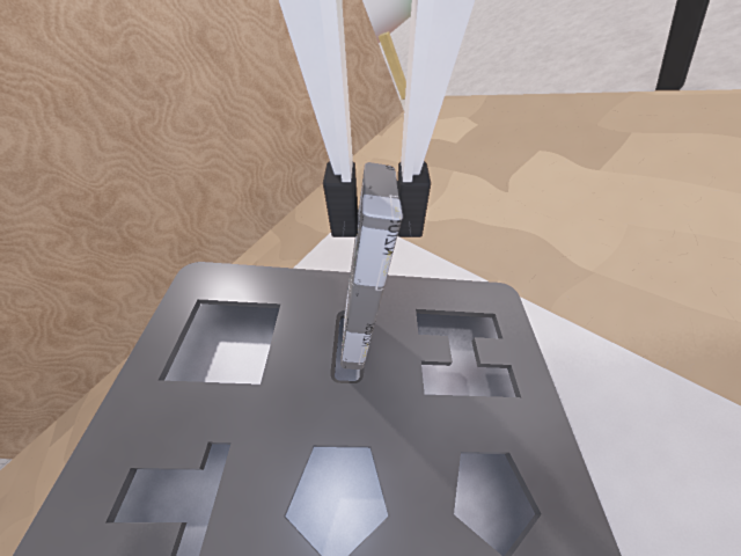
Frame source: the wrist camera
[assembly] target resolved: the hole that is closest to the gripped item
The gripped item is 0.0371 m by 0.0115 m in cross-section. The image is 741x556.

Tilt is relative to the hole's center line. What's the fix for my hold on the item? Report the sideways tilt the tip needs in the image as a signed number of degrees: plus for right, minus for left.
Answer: 3°

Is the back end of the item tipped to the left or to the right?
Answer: right

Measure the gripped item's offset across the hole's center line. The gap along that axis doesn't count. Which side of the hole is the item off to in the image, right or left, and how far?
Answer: Right, 2.1 mm

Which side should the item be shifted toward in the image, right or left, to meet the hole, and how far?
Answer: Left, 2.1 mm

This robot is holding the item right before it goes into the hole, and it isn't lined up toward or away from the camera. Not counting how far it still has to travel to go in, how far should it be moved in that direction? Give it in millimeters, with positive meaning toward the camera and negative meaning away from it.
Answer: +1.8 mm

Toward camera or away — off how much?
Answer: 1.8 mm away from the camera.

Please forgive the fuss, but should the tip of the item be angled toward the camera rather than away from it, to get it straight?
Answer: No

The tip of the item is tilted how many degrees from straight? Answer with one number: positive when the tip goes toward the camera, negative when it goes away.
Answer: +7°

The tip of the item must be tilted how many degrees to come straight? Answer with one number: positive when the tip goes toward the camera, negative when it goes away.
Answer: -7°
